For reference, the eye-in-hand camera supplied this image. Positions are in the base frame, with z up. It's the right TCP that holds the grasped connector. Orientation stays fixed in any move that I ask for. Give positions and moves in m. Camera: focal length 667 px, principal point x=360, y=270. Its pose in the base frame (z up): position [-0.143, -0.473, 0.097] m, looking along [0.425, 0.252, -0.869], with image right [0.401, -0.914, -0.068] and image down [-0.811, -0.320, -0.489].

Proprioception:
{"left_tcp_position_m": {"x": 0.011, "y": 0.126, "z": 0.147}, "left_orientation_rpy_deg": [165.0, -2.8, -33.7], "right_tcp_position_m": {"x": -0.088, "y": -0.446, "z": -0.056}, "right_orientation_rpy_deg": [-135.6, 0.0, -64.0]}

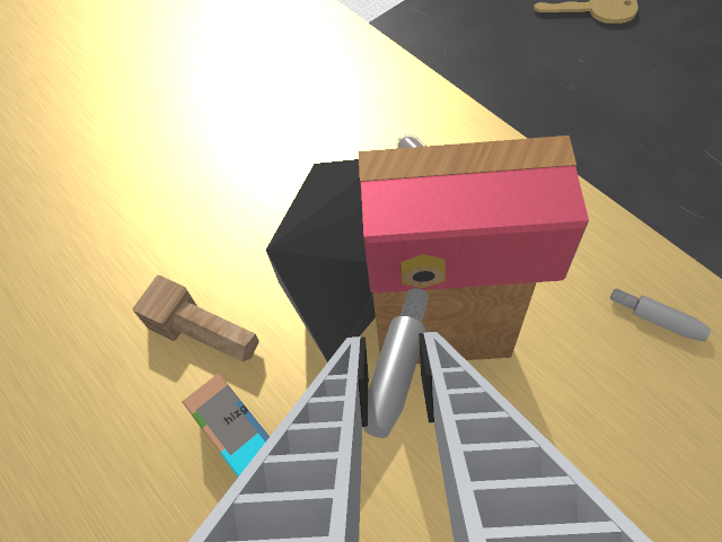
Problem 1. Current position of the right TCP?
{"x": -0.088, "y": -0.446, "z": -0.056}
